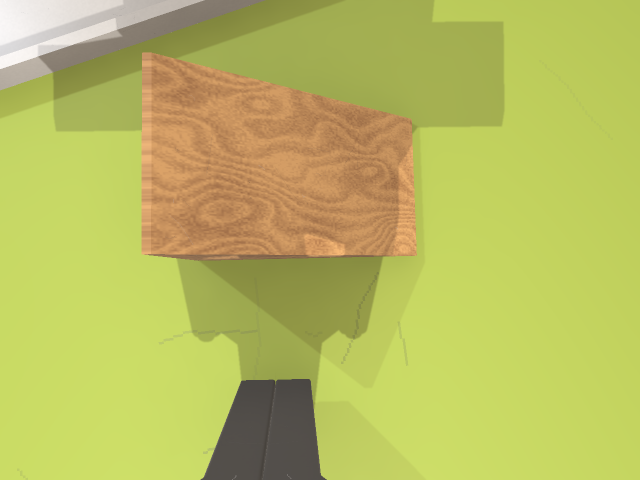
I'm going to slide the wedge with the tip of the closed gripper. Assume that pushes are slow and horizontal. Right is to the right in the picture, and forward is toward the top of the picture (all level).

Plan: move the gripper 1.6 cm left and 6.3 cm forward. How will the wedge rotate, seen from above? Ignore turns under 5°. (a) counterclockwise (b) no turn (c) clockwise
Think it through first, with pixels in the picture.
The push goes from (276, 416) to (223, 196).
In the picture, it goes mostly up.
The center of mass is at (269, 180). Projected to the push's height, it's at (271, 185).
The push's line passes left of the center of mass.
Pushing up, left of the center of mass, turns it clockwise.
Answer: c
